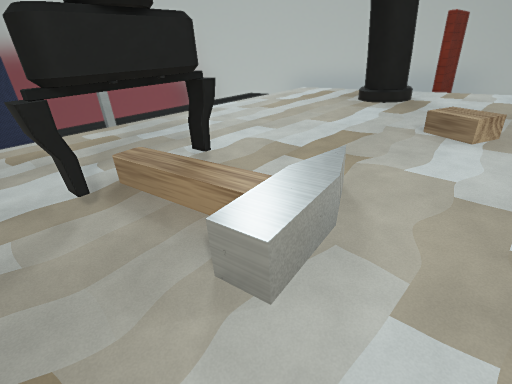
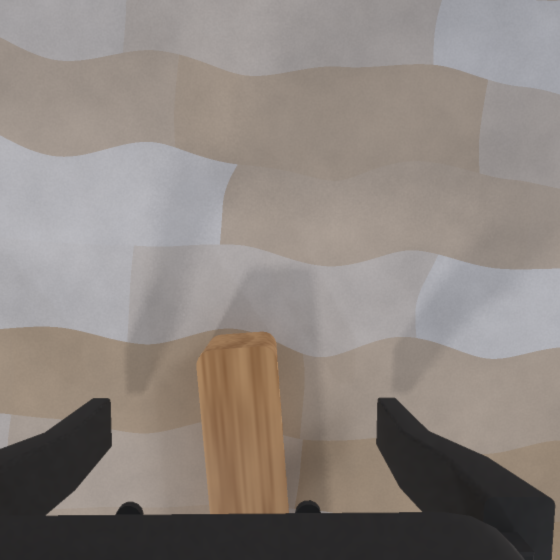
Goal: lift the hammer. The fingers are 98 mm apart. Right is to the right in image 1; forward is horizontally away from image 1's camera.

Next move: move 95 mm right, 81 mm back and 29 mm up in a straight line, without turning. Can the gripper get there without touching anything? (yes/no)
yes
